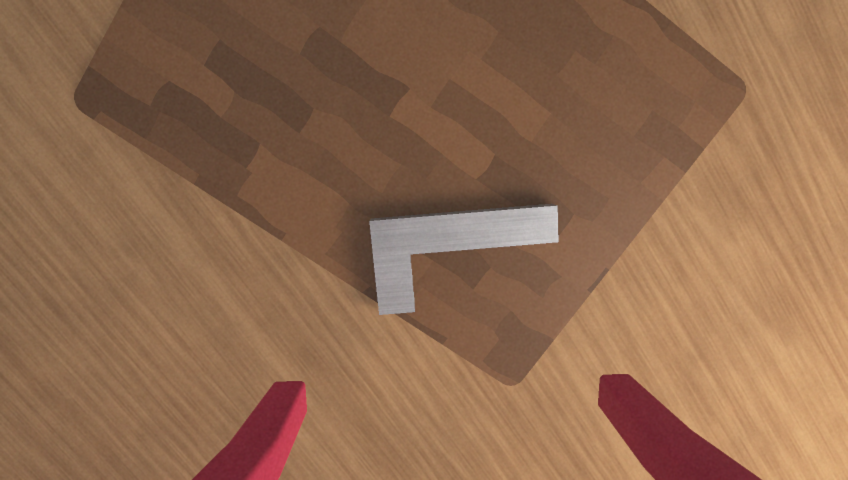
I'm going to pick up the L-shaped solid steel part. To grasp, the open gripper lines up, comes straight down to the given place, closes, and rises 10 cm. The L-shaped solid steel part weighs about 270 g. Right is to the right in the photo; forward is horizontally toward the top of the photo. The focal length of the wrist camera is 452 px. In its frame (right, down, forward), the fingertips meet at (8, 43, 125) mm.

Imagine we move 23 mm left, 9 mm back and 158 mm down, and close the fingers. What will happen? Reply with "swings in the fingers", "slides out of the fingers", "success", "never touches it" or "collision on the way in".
success

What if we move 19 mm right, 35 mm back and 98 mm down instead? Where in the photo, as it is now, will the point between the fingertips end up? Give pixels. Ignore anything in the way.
(473, 355)

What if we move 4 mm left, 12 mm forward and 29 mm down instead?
(434, 316)

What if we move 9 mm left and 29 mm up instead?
(422, 467)

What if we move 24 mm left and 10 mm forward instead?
(366, 361)

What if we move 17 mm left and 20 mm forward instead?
(390, 326)

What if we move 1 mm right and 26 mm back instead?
(454, 477)

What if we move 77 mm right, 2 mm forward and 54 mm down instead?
(634, 314)

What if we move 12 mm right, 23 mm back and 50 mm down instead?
(472, 381)
